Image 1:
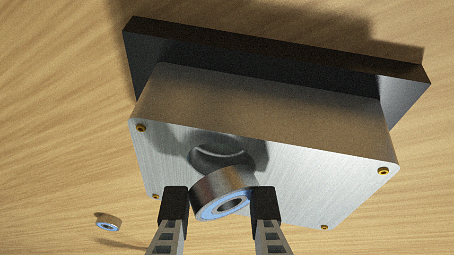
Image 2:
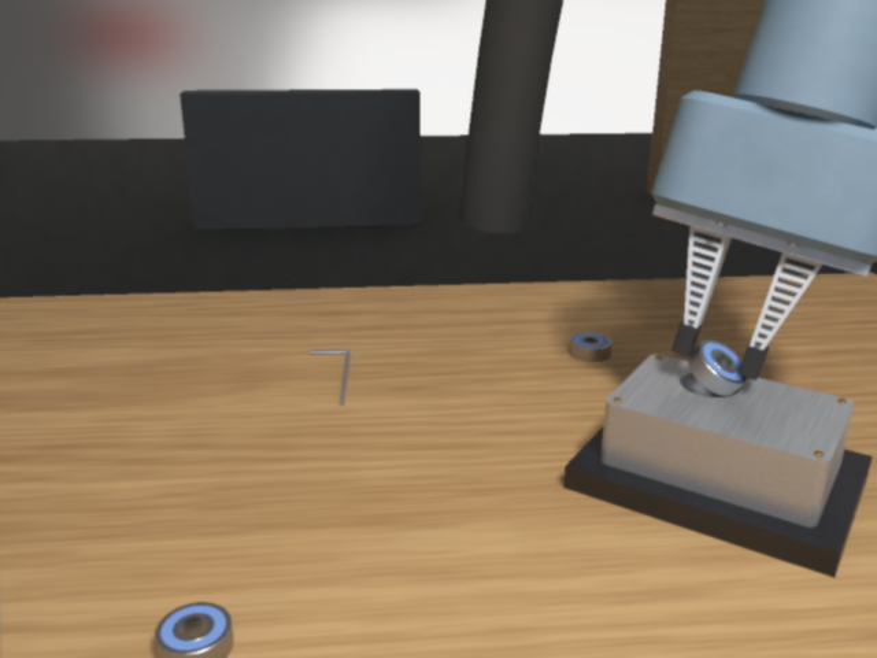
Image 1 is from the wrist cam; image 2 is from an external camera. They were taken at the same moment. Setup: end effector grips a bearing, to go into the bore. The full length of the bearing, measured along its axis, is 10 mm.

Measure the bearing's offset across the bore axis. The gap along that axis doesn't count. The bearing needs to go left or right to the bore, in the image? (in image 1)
Left
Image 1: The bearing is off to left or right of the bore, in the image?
Right
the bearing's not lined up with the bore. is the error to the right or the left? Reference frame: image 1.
to the right
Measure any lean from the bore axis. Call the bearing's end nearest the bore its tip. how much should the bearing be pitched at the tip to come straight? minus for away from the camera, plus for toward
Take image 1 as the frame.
-4°
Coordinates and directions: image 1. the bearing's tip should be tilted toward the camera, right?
no
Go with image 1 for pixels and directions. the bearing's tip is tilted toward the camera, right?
yes
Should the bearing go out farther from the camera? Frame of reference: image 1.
No
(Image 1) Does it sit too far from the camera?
Yes.
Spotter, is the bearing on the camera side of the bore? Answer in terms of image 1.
No
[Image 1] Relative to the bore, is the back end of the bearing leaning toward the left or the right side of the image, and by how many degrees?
Toward the right side, 31 degrees
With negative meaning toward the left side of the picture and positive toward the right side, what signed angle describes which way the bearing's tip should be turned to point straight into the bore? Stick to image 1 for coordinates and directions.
+31°
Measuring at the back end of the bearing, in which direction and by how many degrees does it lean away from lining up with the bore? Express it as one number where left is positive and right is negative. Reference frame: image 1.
-31°
